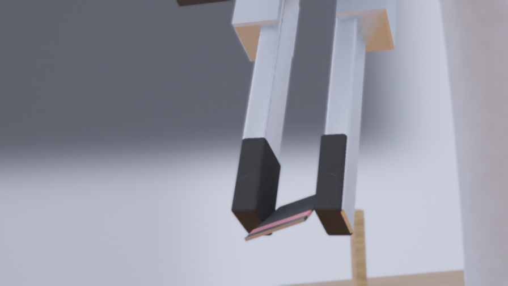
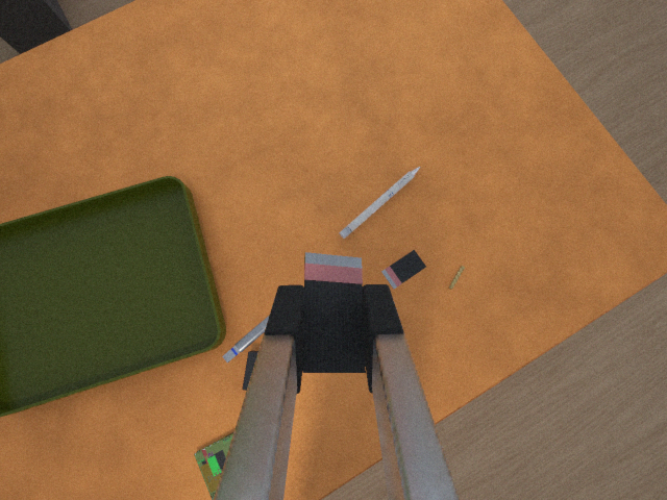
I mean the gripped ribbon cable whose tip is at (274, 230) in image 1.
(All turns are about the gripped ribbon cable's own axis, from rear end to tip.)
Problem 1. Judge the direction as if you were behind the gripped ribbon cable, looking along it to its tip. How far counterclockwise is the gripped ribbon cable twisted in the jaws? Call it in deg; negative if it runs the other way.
-18

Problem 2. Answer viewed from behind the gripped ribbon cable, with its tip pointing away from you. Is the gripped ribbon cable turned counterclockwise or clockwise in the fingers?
Clockwise

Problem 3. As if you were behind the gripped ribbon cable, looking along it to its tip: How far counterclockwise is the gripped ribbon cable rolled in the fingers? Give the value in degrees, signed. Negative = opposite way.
-18
